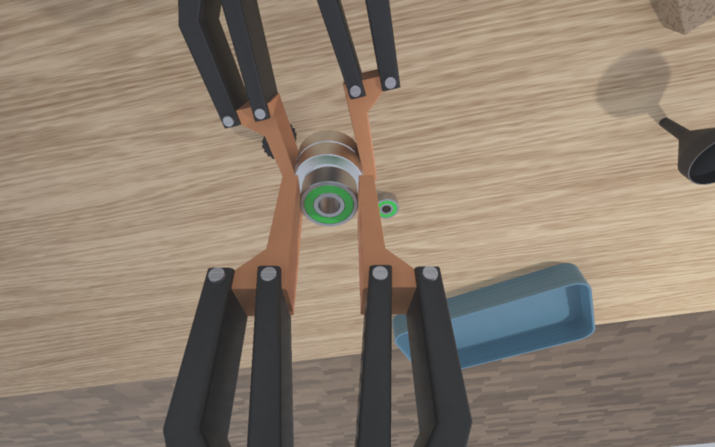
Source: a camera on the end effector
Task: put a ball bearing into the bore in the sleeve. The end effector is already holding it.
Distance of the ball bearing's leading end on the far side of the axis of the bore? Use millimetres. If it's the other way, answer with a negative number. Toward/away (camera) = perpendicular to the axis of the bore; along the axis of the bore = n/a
-10.5
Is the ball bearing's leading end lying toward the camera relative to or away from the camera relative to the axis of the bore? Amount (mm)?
toward, 10.5 mm
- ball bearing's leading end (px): (329, 189)
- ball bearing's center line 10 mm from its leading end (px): (329, 205)
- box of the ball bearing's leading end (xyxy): [301, 166, 357, 210]
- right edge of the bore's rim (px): (353, 186)
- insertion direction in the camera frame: [-0.03, -0.67, 0.74]
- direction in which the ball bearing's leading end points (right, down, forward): [-0.04, -0.67, 0.74]
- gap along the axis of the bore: 17.7 mm
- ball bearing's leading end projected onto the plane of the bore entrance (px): (330, 166)
